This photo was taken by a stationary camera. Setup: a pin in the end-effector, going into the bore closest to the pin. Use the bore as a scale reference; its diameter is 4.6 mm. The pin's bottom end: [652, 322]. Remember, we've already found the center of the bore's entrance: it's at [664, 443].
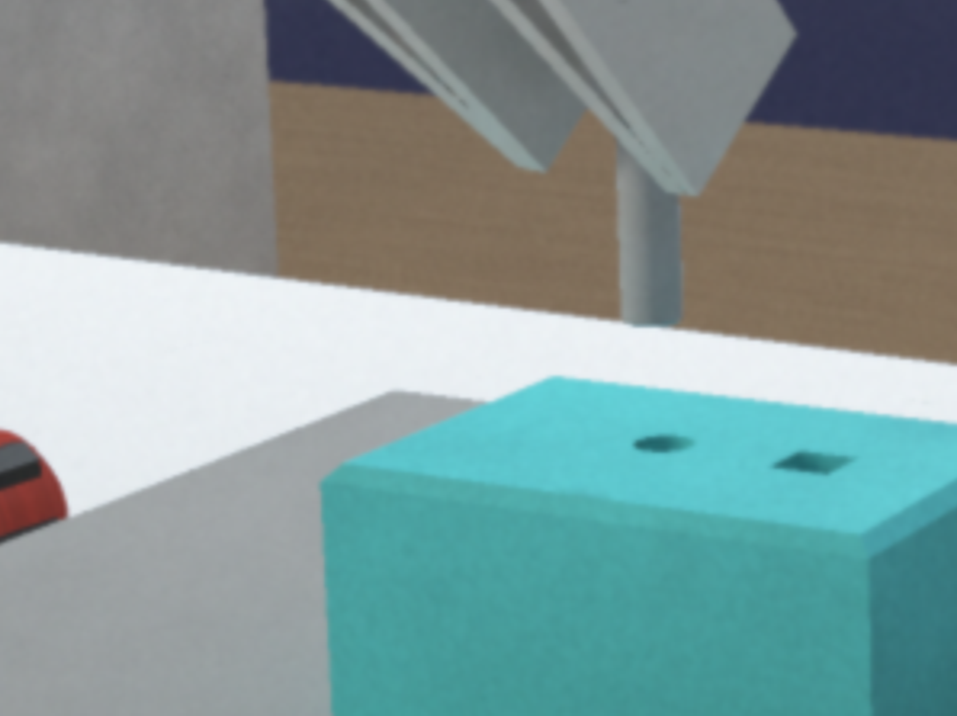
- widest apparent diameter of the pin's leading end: 61 px
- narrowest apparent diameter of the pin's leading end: 14 px
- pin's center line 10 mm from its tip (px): [648, 186]
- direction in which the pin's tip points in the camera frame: [0.02, 0.98, 0.19]
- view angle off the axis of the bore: 74.8°
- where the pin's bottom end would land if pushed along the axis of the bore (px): [656, 445]
